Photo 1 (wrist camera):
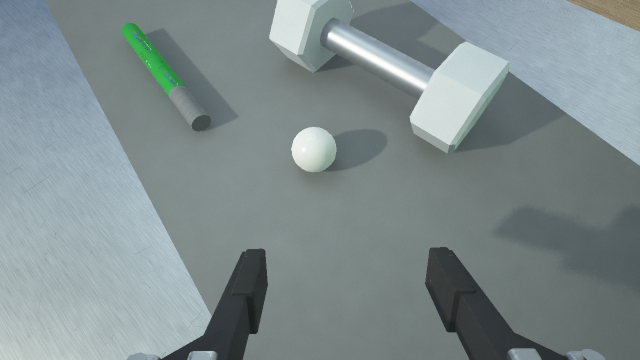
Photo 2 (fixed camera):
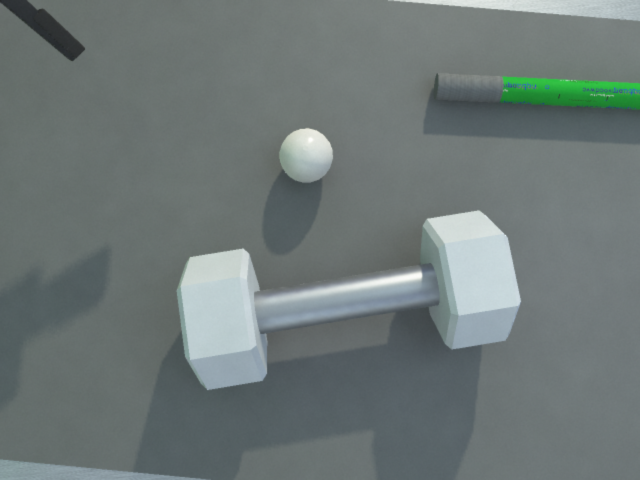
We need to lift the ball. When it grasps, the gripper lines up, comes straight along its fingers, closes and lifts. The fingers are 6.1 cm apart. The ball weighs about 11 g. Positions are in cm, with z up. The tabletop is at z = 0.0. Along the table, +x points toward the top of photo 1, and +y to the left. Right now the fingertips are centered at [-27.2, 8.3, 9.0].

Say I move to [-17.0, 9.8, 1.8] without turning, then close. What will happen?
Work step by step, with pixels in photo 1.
Open fingertips: [271, 150] and [356, 150]
Their height above the table: 1.8 cm
Way in: clear.
The fingers overlap it by 1.3 cm from their tips.
Width at the pads: 3.1 cm
Once gripped, the pads press on it about 10° from head-on.
Weight: about 11 g
Center of mass: [314, 149]
The pads can hold that.
Answer: It's held firmly, and lifts cleanly.
